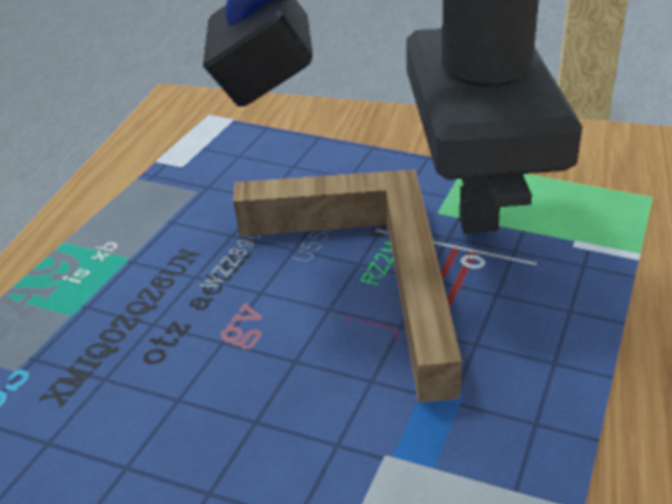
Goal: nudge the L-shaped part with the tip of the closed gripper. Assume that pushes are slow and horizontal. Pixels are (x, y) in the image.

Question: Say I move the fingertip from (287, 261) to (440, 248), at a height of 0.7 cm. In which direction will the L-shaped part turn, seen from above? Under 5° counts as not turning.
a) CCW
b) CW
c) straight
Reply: c
